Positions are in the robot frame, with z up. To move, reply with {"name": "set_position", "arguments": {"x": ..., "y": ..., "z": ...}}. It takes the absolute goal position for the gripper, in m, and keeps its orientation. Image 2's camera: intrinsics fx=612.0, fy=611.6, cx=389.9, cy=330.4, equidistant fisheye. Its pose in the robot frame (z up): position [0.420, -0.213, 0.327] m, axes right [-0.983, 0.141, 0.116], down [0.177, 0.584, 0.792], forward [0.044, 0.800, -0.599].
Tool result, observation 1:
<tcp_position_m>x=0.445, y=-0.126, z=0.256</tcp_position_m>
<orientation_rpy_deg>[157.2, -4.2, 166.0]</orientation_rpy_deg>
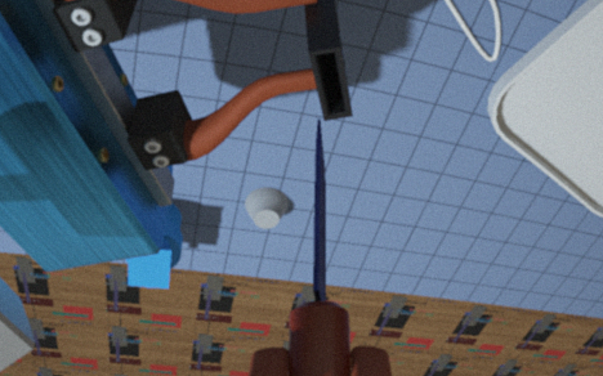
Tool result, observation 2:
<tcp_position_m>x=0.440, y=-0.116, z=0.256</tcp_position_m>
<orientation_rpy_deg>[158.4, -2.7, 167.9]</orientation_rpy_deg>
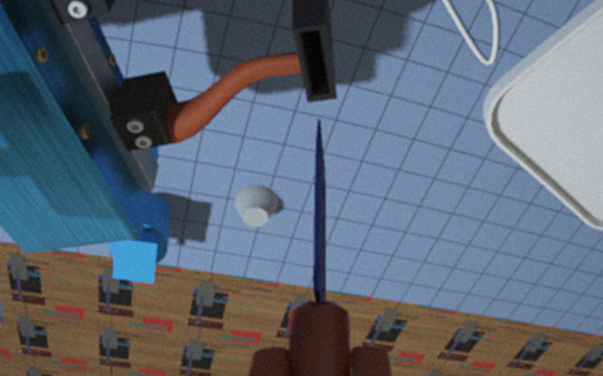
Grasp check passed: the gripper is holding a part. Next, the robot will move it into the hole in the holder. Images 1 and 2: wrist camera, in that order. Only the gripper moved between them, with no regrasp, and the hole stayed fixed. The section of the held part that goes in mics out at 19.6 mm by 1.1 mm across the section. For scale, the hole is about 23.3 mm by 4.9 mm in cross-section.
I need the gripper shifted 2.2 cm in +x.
{"name": "set_position", "arguments": {"x": 0.462, "y": -0.116, "z": 0.256}}
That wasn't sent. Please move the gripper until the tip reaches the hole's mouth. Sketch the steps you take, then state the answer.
Now at x=0.440, y=-0.116, z=0.256
Move by x=-0.001, y=-0.007, z=-0.029
x: 0.440 - 0.001 = 0.439
y: -0.116 - 0.007 = -0.123
z: 0.256 - 0.029 = 0.227
Final answer: {"name": "set_position", "arguments": {"x": 0.439, "y": -0.123, "z": 0.227}}
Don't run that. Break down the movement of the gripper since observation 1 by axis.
x=-0.005, y=0.010, z=0.000
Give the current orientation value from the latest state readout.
[158.4, -2.7, 167.9]
